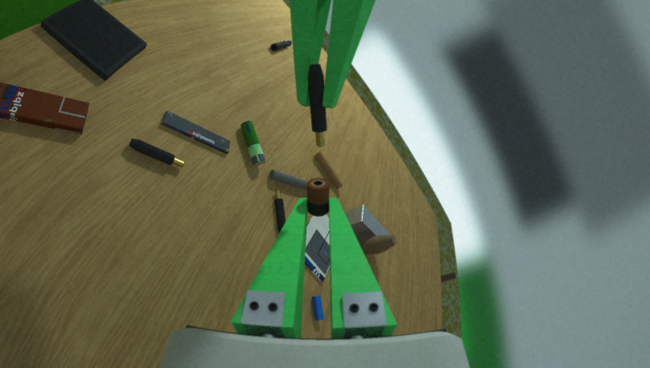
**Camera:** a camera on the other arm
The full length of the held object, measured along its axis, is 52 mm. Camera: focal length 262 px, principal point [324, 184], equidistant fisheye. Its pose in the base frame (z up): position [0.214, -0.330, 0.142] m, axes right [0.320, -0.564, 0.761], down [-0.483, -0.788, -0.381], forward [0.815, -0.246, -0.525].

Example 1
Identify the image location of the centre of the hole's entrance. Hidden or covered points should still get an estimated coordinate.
[318, 183]
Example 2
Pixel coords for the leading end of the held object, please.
[320, 145]
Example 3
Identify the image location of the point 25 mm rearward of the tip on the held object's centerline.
[317, 108]
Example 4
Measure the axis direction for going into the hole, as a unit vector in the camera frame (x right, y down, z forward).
[0.00, 0.86, 0.51]
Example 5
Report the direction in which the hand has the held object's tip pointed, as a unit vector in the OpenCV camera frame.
[0.06, 0.85, 0.53]
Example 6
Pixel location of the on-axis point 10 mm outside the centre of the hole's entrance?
[317, 170]
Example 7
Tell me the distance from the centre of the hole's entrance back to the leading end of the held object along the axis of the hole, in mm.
26 mm
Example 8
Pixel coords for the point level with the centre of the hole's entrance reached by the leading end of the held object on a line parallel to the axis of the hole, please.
[320, 180]
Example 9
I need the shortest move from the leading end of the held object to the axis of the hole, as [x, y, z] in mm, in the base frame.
[-3.6, 0.5, -0.6]
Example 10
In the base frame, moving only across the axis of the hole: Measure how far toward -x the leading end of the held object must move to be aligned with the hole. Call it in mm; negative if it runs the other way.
4
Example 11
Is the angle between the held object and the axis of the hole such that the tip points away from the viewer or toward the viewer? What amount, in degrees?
Away, 1 deg
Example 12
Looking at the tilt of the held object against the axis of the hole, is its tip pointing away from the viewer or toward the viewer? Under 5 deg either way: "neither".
neither
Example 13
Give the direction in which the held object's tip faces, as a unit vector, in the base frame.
[0.04, -0.83, -0.56]
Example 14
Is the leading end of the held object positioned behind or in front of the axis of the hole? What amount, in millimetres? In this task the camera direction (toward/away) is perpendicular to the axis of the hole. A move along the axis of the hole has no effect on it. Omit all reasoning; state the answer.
Behind, 3 mm
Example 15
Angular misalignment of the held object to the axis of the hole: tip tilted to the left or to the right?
Right
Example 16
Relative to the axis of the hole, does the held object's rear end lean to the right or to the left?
Left
